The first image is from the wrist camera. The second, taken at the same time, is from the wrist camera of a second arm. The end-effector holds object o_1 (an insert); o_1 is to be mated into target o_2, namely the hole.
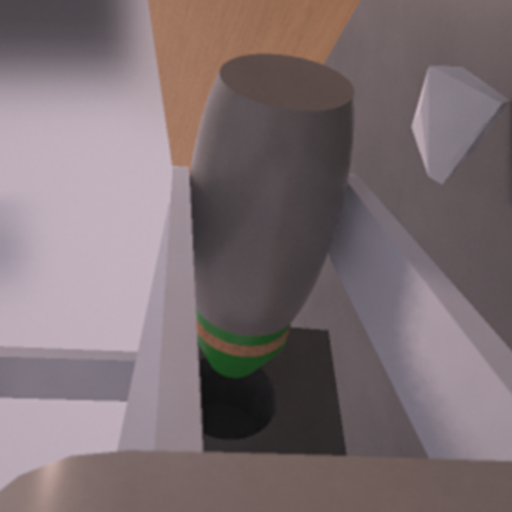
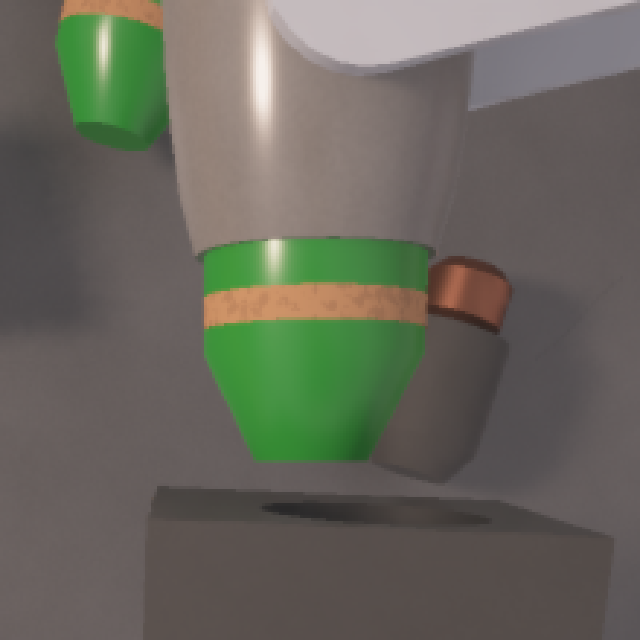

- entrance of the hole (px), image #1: [226, 394]
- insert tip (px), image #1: [232, 358]
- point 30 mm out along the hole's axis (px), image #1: [236, 321]
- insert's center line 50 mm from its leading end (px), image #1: [259, 217]
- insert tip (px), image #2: [311, 460]
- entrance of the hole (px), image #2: [374, 513]
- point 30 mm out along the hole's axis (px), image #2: [394, 260]
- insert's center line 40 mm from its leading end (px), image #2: [317, 116]
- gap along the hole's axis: 6 mm
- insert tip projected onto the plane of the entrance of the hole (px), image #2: [308, 509]
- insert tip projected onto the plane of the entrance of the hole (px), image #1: [230, 371]

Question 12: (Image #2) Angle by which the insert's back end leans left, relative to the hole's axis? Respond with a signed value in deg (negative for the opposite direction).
3

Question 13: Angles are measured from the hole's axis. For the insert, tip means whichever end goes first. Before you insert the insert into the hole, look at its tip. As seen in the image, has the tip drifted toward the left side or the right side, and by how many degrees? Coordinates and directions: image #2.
The right side, 3 degrees

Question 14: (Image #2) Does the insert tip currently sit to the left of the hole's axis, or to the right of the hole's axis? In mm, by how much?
left, 8 mm

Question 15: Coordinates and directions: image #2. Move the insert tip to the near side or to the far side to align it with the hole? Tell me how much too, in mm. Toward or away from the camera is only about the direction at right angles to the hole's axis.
0 mm

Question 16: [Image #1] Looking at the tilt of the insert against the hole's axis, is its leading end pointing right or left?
left

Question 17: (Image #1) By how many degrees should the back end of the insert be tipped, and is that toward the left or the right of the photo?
2°, toward the left.
